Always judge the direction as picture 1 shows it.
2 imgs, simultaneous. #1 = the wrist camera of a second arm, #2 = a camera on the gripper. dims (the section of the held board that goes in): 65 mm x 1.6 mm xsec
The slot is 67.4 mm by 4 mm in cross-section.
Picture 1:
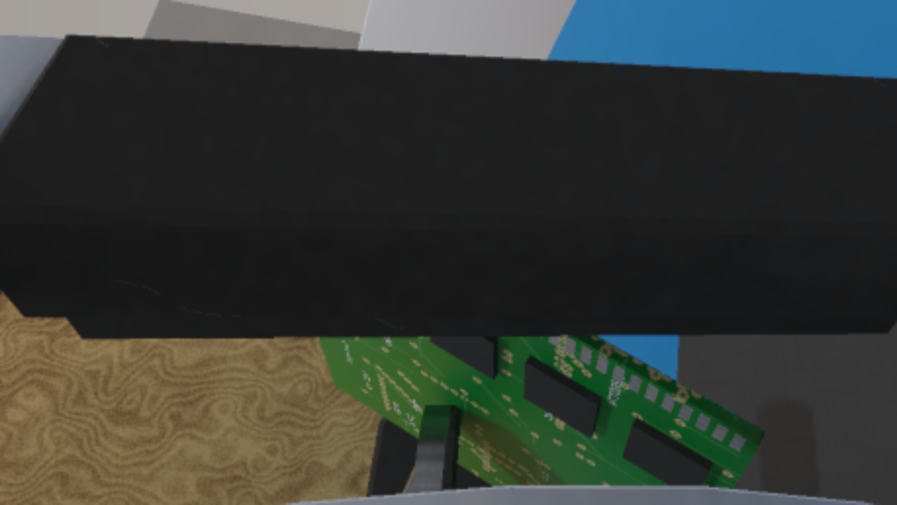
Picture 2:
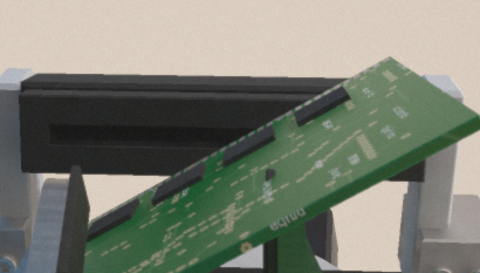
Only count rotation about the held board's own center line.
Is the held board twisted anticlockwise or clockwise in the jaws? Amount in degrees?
clockwise, 30 degrees
